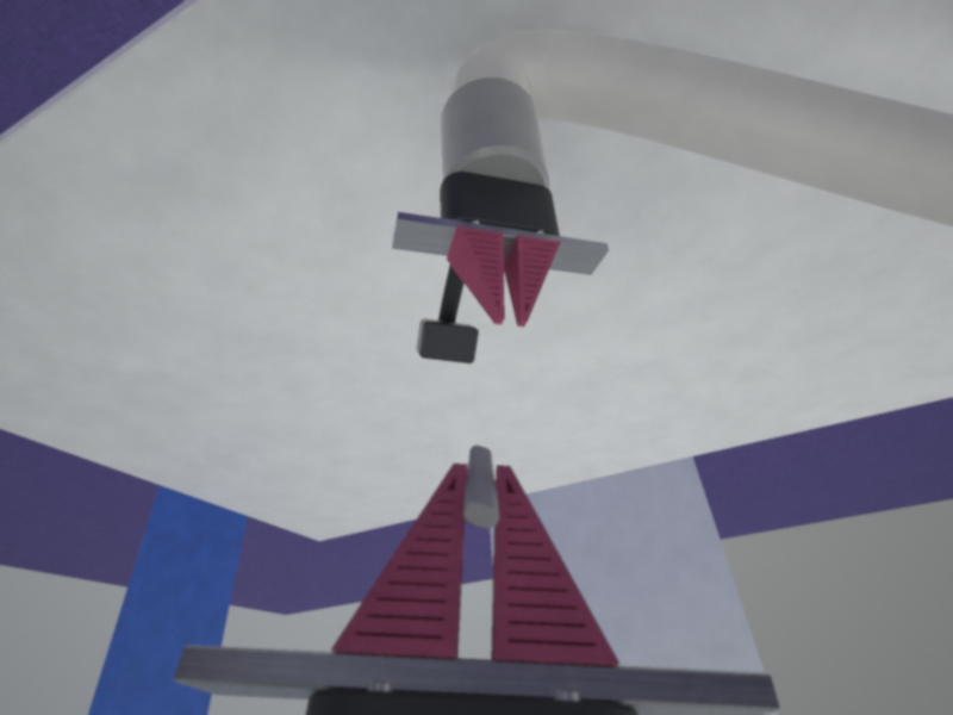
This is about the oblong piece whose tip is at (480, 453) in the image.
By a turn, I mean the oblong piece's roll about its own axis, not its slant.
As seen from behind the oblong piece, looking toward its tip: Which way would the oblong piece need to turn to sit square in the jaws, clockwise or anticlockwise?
anticlockwise
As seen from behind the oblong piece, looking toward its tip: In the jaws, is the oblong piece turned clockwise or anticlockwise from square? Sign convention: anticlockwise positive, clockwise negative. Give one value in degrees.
-16
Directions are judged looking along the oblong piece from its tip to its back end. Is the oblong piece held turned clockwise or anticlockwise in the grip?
anticlockwise
